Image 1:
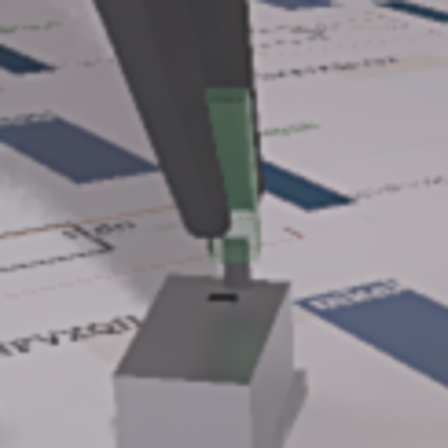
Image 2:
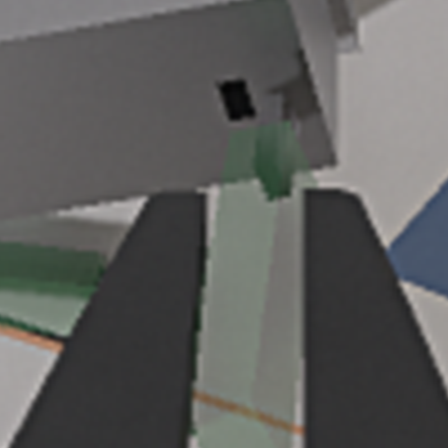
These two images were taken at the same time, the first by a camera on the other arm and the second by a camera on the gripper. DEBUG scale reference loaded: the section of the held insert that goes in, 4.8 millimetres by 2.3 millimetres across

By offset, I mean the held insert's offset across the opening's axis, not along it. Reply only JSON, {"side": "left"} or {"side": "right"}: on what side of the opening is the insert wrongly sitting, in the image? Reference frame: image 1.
{"side": "right"}
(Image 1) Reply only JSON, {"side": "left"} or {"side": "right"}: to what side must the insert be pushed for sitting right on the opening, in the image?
{"side": "left"}
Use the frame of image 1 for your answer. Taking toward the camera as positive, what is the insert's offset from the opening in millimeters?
-3.7 mm
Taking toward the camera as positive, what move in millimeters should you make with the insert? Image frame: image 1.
3.7 mm
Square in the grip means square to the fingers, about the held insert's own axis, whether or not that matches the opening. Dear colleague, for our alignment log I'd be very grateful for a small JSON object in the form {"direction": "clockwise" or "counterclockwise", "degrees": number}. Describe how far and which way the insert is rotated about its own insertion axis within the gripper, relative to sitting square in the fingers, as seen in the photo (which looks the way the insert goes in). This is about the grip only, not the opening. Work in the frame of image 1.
{"direction": "counterclockwise", "degrees": 19}
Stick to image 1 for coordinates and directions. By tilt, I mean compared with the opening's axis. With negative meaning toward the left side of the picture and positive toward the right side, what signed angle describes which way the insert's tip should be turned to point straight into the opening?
-2°
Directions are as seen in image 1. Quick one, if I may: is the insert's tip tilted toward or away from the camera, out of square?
Away
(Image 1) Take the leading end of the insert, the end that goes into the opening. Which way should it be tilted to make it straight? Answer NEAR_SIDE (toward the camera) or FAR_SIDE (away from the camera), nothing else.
NEAR_SIDE
